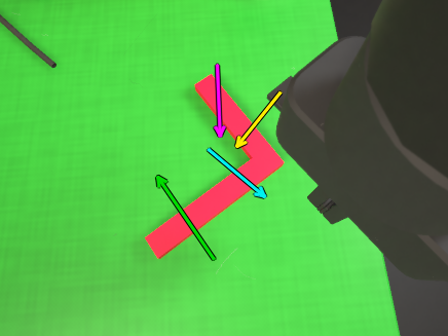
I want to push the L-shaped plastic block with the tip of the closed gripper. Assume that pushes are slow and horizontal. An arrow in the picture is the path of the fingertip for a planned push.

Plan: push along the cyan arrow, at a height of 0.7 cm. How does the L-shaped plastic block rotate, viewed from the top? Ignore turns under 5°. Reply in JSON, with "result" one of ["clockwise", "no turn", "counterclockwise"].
{"result": "no turn"}
